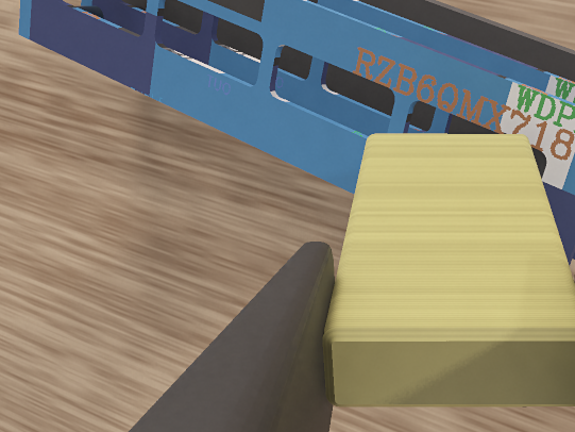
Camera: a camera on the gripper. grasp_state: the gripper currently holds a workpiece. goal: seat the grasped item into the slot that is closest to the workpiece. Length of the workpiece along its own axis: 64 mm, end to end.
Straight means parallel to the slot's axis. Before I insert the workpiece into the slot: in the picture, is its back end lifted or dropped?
Dropped

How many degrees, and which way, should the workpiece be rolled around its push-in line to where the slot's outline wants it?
14° clockwise.

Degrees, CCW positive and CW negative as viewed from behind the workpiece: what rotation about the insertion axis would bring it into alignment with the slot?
-14°

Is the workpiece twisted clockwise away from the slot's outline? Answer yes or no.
No

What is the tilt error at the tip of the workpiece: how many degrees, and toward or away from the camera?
25° away from the camera

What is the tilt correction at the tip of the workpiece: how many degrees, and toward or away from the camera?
25° toward the camera
